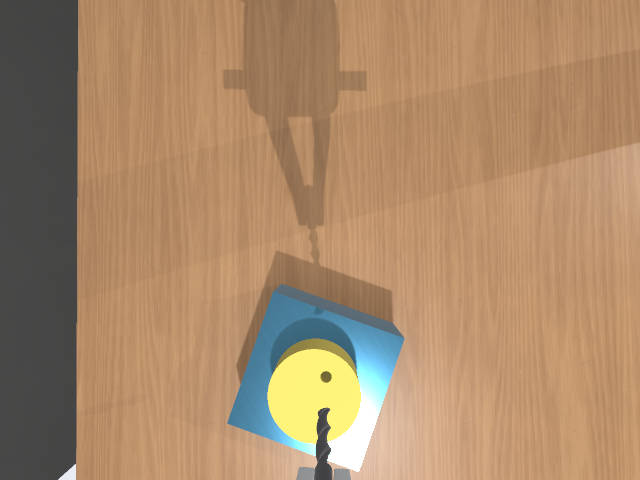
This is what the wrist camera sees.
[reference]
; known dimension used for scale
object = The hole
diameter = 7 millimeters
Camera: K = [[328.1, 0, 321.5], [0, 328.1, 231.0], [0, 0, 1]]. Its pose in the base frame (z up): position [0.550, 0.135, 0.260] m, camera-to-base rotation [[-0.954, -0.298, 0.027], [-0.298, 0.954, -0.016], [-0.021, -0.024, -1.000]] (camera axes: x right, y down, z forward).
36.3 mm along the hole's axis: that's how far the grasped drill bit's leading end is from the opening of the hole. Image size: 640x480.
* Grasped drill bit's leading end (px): (323, 411)
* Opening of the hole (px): (326, 377)
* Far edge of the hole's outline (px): (325, 382)
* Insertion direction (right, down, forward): [0.02, 0.02, 1.00]
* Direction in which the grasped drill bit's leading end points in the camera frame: [0.01, 0.05, 1.00]
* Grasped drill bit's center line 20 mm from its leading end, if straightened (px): (323, 434)
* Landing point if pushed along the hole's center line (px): (324, 380)
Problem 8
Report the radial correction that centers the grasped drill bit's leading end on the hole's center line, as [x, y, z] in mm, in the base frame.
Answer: [0.0, -2.6, 0.0]
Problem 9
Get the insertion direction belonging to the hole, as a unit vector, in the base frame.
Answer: [0.00, 0.00, -1.00]
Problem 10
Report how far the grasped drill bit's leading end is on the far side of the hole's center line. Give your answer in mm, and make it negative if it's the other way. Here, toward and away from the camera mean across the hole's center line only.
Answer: 2.4
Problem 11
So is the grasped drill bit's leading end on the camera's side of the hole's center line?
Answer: No
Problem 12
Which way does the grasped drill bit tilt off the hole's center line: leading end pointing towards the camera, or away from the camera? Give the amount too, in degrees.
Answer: 1 degree away
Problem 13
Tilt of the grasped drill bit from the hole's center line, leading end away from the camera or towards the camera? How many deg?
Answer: 1 degree away
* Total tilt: 2 degrees
